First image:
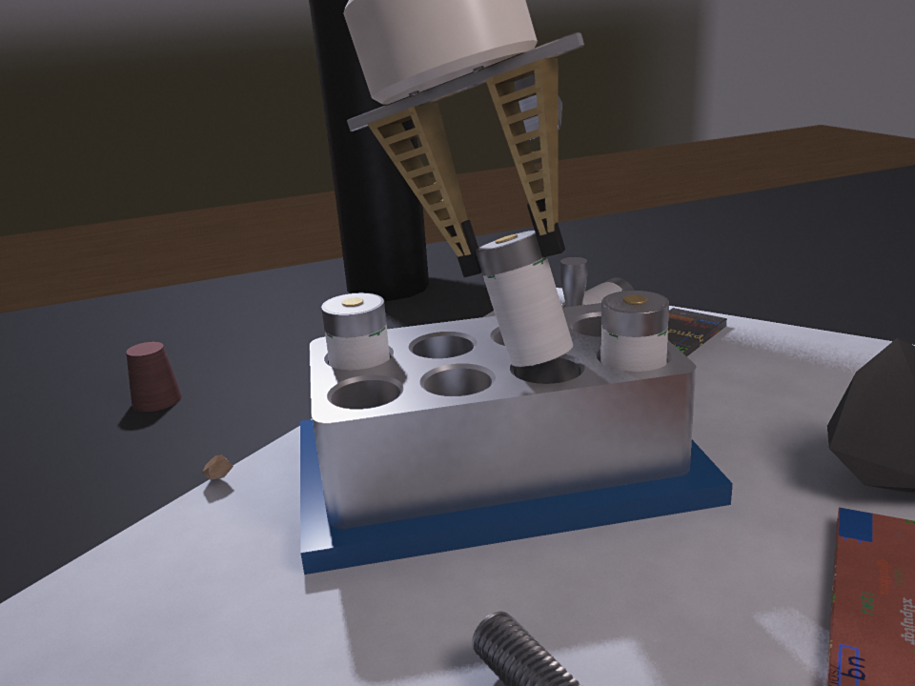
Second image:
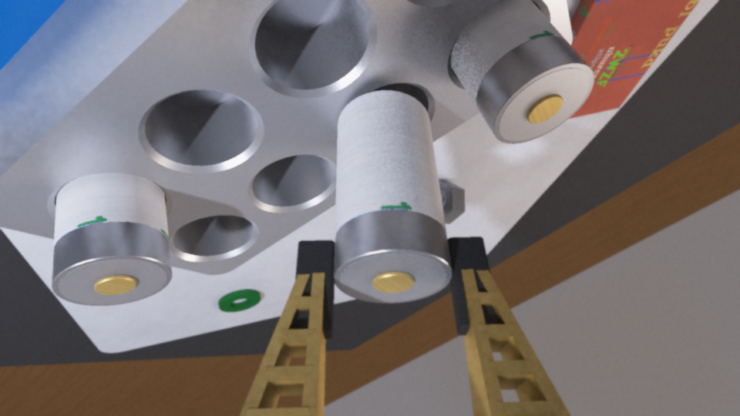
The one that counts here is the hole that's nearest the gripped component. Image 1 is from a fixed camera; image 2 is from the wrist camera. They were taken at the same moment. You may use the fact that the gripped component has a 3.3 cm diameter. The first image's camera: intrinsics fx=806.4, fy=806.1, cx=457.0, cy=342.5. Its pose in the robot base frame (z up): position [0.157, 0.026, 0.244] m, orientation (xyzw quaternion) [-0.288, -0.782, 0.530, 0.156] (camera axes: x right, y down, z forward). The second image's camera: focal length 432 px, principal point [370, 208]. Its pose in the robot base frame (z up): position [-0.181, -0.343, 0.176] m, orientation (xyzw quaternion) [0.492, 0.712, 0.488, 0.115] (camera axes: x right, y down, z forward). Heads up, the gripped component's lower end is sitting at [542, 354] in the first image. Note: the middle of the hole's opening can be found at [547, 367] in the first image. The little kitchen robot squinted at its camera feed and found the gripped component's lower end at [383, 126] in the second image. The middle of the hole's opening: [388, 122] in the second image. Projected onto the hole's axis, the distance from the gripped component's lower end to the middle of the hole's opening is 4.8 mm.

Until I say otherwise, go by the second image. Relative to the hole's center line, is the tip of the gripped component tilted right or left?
Right
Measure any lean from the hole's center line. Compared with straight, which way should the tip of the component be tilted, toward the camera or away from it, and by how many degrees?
Toward the camera, 9.3°
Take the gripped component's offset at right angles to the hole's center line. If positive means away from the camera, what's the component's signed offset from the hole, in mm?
-5.3 mm
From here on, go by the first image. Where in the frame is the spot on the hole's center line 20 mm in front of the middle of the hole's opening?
[546, 330]
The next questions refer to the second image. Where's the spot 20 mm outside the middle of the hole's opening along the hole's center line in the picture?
[407, 162]
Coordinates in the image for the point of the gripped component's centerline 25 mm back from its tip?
[386, 180]
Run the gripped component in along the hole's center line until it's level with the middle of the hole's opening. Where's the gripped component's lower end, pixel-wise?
[379, 116]
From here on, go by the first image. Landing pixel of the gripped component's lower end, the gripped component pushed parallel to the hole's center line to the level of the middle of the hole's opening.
[542, 363]
